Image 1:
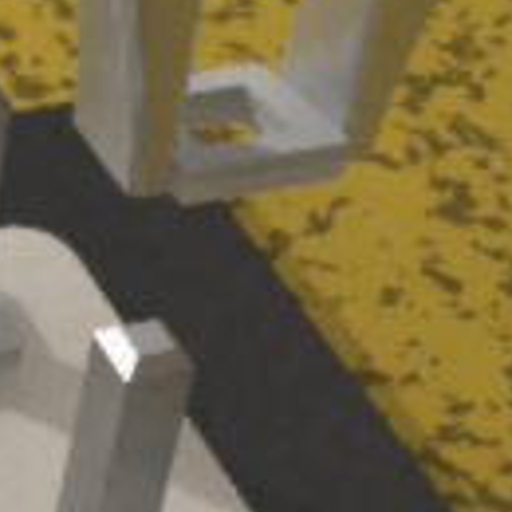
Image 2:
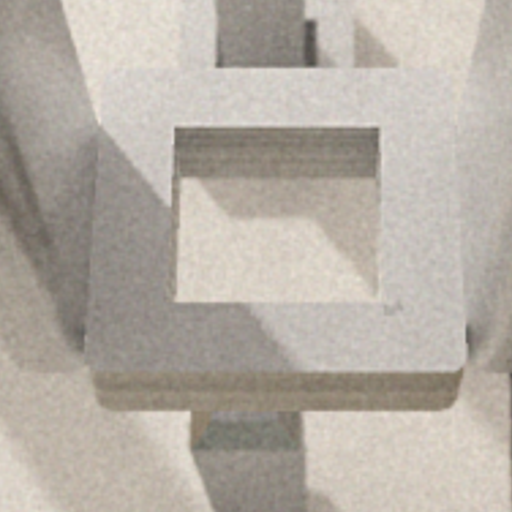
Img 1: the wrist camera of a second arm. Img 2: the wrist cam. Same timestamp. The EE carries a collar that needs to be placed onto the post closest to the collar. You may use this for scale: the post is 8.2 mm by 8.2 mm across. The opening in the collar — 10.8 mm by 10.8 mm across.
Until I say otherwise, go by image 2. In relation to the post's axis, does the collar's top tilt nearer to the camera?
No
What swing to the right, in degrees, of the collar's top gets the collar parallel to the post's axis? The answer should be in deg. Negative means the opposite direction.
-3
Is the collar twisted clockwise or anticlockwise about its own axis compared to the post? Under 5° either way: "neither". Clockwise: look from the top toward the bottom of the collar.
neither
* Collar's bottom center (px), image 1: (219, 151)
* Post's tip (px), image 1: (147, 338)
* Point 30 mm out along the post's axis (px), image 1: (197, 113)
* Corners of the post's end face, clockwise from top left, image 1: (117, 327), (156, 319), (176, 348), (137, 356)
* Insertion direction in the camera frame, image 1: [-0.11, 0.74, 0.67]
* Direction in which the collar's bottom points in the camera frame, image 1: [-0.05, 0.85, 0.52]
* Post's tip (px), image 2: (244, 389)
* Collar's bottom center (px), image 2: (277, 260)
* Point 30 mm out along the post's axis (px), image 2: (208, 209)
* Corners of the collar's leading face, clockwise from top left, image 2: (114, 120), (443, 120), (458, 413), (95, 413)
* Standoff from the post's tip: 25 mm
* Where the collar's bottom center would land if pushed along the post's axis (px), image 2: (289, 396)
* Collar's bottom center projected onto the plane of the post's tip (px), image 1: (176, 335)
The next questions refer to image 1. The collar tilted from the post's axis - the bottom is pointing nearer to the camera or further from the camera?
Nearer
